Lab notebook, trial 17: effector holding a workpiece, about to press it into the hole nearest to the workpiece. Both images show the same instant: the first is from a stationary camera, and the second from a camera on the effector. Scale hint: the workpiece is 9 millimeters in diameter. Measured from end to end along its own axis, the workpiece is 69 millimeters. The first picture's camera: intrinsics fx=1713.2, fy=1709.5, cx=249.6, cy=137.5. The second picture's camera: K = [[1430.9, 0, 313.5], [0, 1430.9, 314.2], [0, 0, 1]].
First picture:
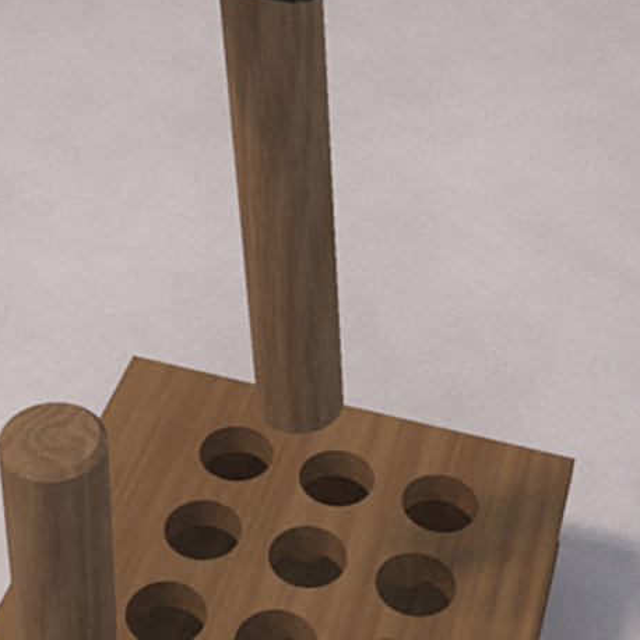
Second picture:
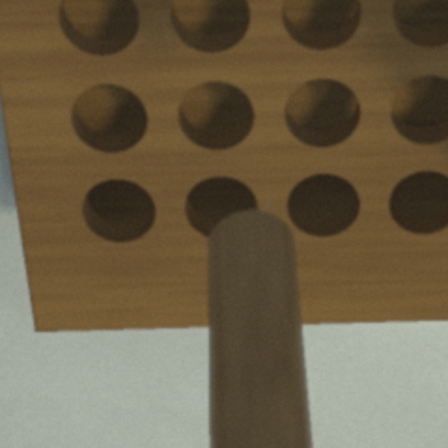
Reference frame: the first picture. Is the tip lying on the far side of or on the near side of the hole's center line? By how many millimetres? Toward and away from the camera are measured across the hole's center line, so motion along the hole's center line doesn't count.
Near side, 4 mm

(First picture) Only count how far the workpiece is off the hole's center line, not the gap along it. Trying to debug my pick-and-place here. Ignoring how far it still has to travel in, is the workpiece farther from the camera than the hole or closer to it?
Closer

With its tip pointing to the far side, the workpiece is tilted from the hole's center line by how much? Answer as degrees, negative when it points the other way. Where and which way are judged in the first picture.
1

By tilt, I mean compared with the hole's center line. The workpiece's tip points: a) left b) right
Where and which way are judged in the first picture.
b

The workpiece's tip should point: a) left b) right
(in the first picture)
a
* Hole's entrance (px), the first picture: [307, 556]
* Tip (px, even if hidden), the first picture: [300, 406]
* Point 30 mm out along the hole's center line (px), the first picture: [318, 367]
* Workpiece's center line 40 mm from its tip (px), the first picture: [278, 91]
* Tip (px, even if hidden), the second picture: [251, 242]
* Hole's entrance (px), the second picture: [216, 116]
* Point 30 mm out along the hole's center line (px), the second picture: [209, 248]
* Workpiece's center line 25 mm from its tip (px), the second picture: [259, 405]
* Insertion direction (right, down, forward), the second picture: [-0.03, -0.57, 0.82]
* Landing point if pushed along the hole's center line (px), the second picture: [252, 119]
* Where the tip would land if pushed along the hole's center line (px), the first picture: [292, 583]
